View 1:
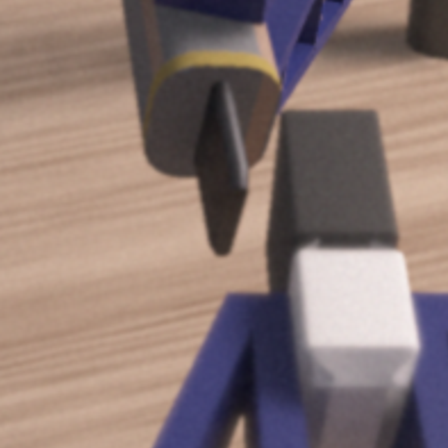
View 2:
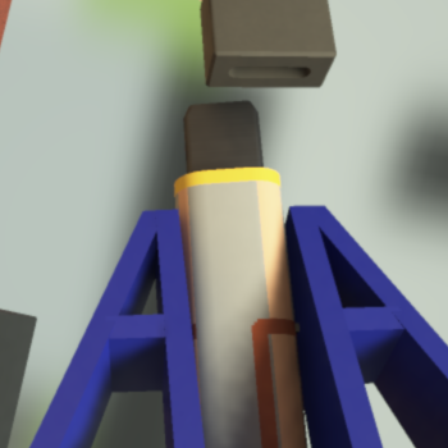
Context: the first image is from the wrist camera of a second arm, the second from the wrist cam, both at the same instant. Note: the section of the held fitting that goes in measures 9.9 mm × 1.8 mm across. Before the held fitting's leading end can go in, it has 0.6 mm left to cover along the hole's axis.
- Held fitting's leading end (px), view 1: (230, 223)
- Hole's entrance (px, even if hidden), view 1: (317, 181)
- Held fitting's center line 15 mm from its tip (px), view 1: (206, 97)
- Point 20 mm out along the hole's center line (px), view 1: (298, 18)
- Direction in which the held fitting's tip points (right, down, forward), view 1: [0.10, 0.79, -0.60]
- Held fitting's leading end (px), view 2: (219, 105)
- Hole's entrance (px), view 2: (269, 72)
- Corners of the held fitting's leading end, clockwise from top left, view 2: (189, 104), (250, 100), (250, 105), (189, 110)
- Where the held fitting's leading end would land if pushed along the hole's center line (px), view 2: (219, 101)
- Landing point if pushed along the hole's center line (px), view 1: (231, 228)
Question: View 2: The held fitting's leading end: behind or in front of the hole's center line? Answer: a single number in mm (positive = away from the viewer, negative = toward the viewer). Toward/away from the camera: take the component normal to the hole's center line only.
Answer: 5
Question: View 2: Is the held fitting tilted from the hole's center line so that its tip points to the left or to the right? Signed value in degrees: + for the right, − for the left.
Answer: 0
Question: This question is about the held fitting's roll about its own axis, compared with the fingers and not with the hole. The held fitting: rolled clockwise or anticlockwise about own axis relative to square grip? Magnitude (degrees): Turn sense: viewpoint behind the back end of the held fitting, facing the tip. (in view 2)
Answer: 6 deg anticlockwise
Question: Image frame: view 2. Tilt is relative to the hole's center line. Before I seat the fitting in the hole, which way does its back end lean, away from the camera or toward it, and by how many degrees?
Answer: Away from the camera, by 6 degrees.
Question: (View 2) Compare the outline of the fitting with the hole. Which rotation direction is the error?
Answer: Counterclockwise
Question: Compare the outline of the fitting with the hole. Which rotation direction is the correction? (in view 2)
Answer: Clockwise
